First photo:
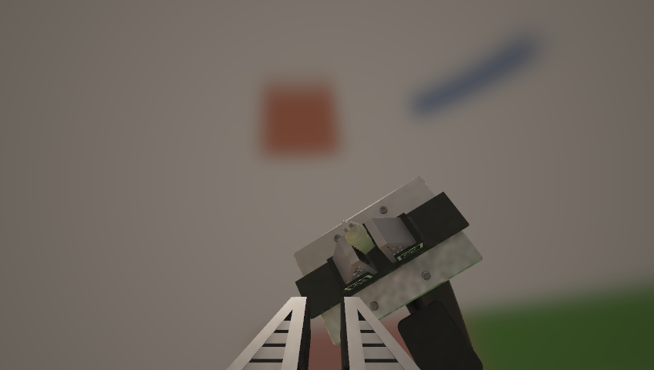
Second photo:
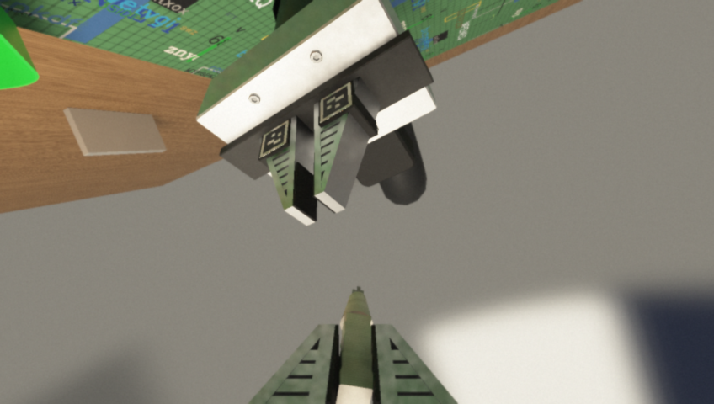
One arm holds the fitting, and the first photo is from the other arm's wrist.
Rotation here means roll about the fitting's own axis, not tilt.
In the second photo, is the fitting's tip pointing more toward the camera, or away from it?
away
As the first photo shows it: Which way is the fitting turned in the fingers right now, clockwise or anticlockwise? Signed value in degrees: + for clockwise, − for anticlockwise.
-10
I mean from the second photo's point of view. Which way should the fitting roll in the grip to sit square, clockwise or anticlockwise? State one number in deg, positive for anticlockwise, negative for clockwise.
10
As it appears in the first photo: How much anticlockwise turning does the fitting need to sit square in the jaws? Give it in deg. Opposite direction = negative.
-10
